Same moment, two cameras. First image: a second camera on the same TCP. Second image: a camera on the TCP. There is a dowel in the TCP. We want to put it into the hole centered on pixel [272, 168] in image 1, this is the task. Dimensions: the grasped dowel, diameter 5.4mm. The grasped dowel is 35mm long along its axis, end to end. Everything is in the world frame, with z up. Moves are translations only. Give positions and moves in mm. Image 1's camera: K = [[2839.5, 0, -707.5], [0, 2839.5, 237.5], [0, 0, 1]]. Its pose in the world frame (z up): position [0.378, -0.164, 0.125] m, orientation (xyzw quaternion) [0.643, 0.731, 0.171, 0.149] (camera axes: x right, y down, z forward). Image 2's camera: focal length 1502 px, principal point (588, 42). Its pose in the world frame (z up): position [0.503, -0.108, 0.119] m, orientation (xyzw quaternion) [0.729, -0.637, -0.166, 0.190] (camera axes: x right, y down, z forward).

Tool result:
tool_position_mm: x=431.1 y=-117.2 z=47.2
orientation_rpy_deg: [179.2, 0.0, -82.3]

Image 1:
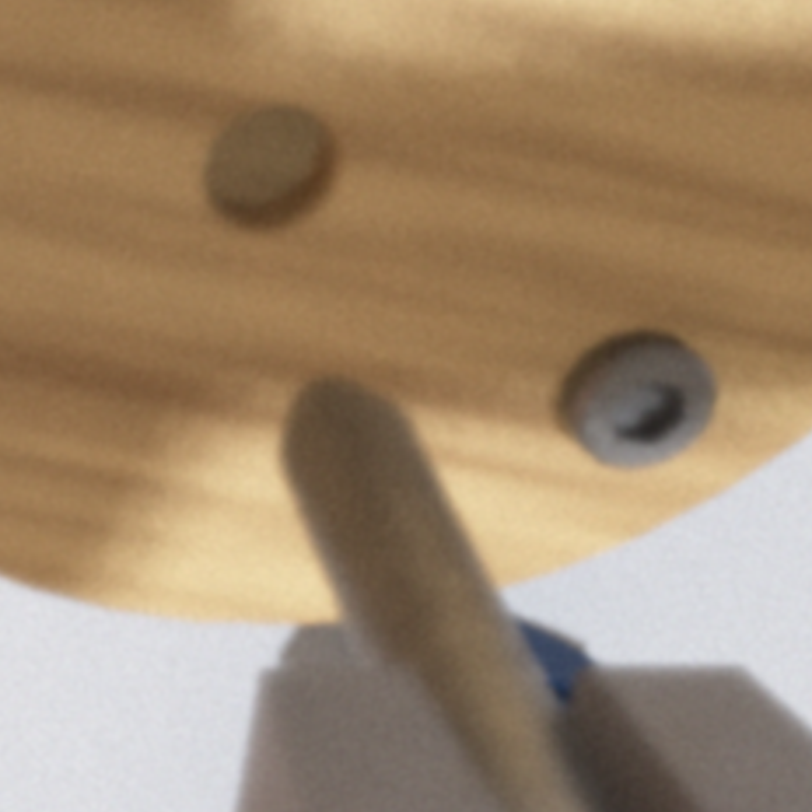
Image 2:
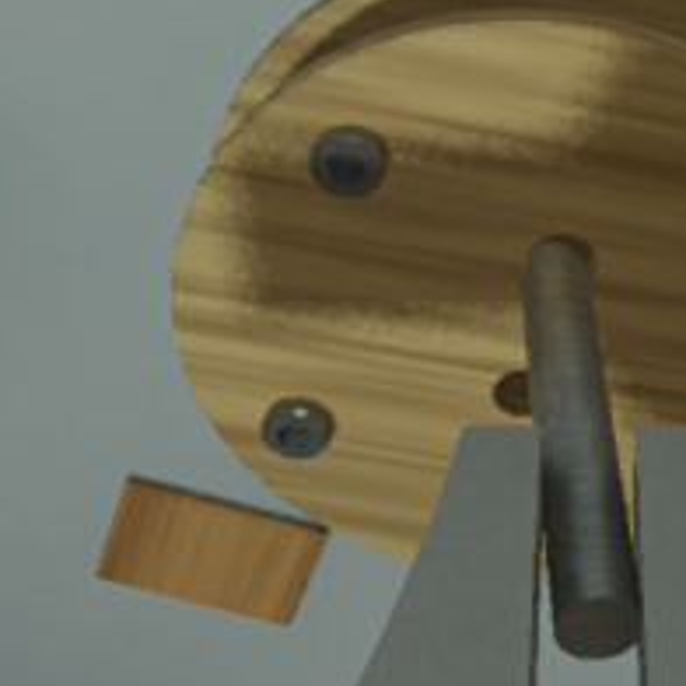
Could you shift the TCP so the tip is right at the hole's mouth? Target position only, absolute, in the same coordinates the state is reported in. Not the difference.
x=424.2 y=-118.8 z=38.7

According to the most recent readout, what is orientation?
[179.2, 0.0, -82.3]
